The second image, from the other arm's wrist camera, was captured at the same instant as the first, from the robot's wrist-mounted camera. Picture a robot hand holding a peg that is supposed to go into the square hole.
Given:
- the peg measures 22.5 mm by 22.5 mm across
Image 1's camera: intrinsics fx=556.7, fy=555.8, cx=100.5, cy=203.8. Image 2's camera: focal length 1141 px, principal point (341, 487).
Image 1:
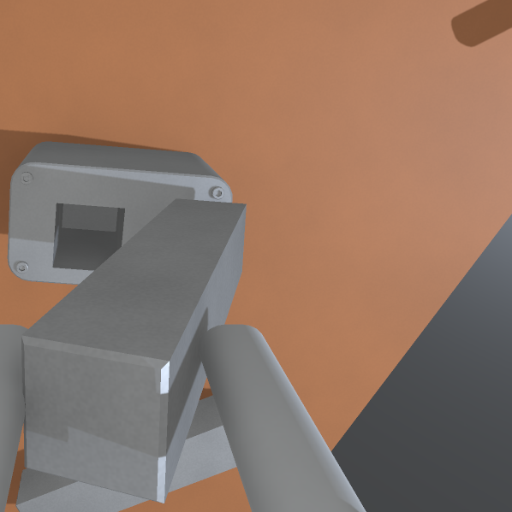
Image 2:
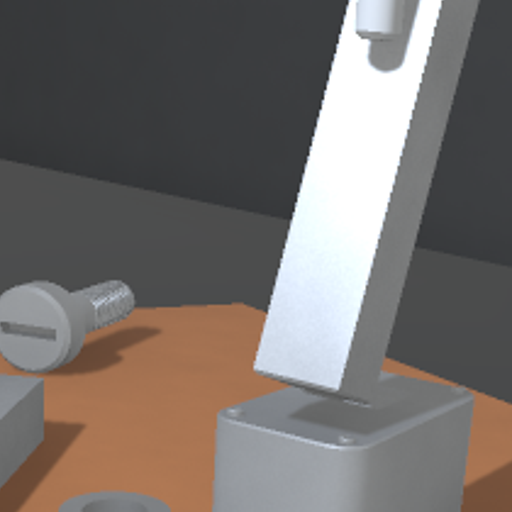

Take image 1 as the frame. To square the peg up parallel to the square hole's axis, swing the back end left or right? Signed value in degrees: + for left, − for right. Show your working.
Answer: Tip at (209, 234)
50 mm back along its center line: (176, 284)
If it were straight, that would be at (248, 297)
The difference has a component of 65.7 px left
At about 4.17 px/mm, that's 65.7 / 4.17 = 15.8 mm
Its back end leans asin(15.8 / 50) = 18° that way, so its tip points right
Answer: -18

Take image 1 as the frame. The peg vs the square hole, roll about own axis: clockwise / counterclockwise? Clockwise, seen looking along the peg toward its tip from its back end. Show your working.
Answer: Across its tip, its midline runs from (178, 231) to (241, 237)
Matched to the square hole, that would run from (178, 228) to (241, 239)
So it's rolled about 5° counterclockwise
Answer: counterclockwise

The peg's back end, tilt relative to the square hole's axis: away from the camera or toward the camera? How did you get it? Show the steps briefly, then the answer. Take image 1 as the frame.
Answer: Tip at (209, 234)
50 mm back along its center line: (176, 284)
If it were straight, that would be at (248, 297)
The difference has a component of 23.9 px toward the camera
At about 3.8 px/mm, that's 23.9 / 3.8 = 6.3 mm
Its back end leans asin(6.3 / 50) = 7° that way, so its tip points away from the camera
Answer: toward
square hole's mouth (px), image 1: (88, 238)
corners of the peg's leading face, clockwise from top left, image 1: (179, 200), (243, 205), (239, 267), (176, 260)
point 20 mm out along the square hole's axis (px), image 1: (86, 258)
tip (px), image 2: (313, 389)
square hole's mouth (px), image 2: (360, 392)
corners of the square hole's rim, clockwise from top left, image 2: (301, 392), (344, 377), (417, 393), (377, 409)
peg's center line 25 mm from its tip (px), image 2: (339, 288)
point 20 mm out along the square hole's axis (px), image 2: (366, 320)
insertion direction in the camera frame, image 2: [-0.08, 0.94, 0.33]
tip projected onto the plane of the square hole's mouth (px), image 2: (310, 428)
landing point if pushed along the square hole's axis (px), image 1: (203, 225)

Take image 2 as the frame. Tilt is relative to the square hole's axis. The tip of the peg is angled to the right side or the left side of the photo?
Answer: It is angled to the left side.
